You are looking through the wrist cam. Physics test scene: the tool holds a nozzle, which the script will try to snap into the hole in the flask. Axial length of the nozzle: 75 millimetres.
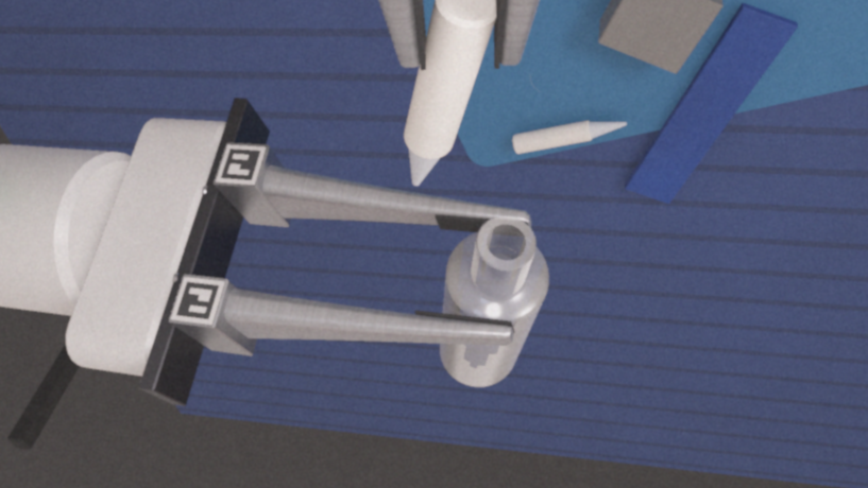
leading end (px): x=416, y=182
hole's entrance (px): x=506, y=242
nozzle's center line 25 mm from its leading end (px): x=429, y=134
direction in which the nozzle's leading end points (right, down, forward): [-0.16, 0.39, 0.91]
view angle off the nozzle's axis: 31.0°
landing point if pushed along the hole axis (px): x=416, y=193
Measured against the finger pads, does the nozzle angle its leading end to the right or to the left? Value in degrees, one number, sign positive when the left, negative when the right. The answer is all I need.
11.5
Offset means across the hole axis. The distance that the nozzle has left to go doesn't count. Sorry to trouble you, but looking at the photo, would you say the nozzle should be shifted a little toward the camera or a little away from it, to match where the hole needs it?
toward
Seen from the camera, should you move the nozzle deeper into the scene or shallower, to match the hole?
Shallower
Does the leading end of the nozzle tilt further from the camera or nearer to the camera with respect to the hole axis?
nearer
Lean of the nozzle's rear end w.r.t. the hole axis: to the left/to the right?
right
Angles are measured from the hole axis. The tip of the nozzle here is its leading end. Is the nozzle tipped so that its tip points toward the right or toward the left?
Its tip points toward the left.
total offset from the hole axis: 30.8 mm
